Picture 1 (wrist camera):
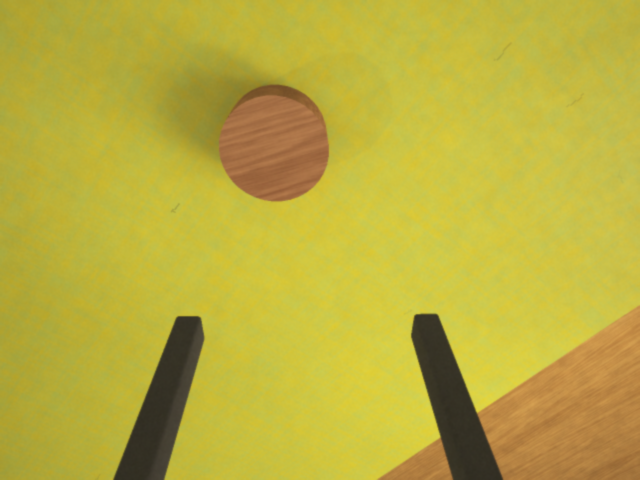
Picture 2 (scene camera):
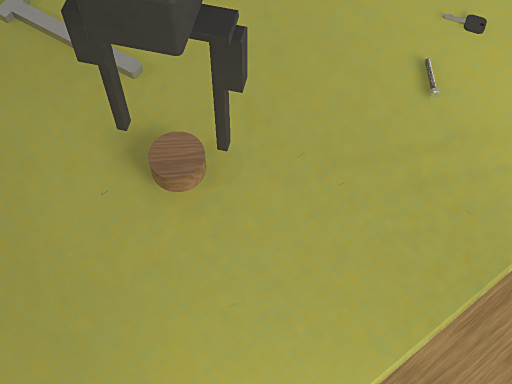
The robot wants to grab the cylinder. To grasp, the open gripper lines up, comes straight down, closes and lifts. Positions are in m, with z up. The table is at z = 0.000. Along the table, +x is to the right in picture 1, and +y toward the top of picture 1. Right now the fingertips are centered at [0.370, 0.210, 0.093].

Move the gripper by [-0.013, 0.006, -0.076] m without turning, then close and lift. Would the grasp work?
No.
